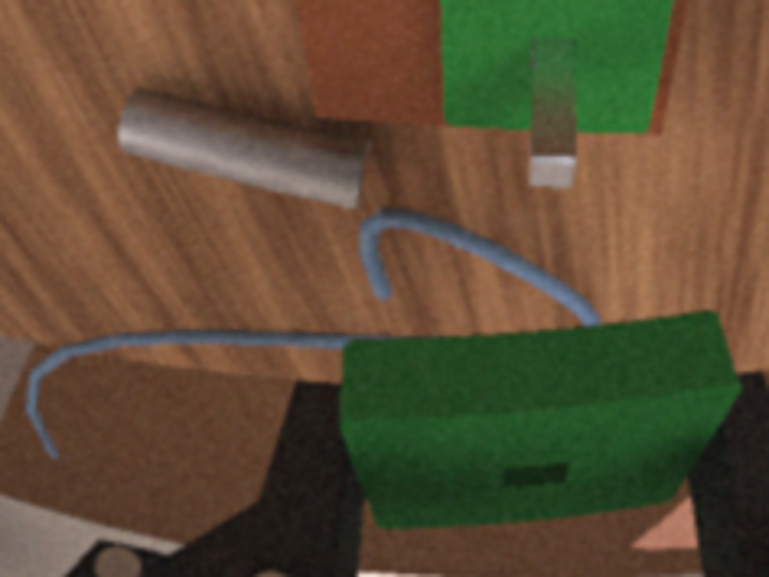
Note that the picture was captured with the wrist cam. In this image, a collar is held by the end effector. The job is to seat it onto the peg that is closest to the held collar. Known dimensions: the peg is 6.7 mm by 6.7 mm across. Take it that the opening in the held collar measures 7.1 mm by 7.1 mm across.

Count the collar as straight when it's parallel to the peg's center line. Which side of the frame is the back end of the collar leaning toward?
Right
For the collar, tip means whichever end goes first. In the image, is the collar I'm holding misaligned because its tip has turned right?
No
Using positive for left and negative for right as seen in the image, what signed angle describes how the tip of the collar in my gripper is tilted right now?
8.5°
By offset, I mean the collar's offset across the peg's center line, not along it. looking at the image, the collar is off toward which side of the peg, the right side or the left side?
the left side
